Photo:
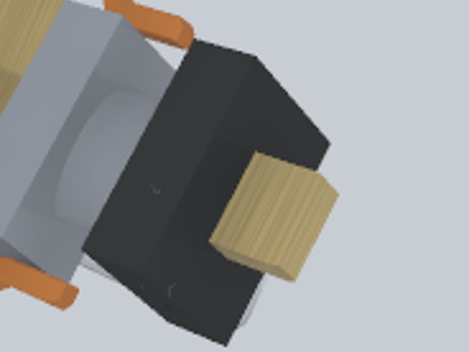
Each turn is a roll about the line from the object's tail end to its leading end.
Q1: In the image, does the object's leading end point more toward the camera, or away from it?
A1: toward
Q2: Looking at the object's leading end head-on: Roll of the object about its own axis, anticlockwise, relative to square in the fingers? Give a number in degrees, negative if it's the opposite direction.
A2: -7
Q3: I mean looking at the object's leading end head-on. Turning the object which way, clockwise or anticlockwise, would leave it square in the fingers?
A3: anticlockwise
